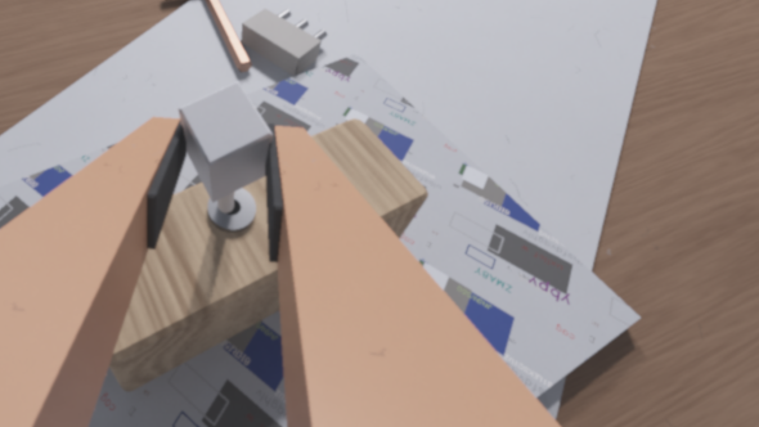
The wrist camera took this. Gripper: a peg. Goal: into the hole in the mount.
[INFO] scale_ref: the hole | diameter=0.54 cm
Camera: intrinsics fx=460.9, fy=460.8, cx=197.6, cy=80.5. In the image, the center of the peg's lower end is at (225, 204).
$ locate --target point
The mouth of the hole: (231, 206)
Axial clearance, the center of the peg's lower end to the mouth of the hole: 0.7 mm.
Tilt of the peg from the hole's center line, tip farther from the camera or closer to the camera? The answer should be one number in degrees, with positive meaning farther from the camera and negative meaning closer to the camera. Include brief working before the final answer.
If it were straight, the peg would be seen about 29° from end-on
It's seen about 16° from end-on
Its top leans 29 - 16 = 13° closer to the camera, so its tip points farther from the camera
Answer: 13
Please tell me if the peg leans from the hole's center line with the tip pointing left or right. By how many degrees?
right, 1 degree
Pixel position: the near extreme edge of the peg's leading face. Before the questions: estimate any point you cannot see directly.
(225, 212)
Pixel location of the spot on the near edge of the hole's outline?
(231, 215)
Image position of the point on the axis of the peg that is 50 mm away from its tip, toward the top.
(224, 131)
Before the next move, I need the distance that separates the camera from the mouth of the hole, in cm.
13.9 cm
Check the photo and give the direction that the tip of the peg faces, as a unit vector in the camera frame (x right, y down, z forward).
[0.06, 0.52, 0.85]
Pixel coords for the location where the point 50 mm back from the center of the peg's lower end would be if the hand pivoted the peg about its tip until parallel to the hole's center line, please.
(234, 85)
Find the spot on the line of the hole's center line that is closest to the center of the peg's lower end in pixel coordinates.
(231, 205)
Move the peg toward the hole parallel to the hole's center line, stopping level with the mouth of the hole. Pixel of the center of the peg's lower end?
(225, 205)
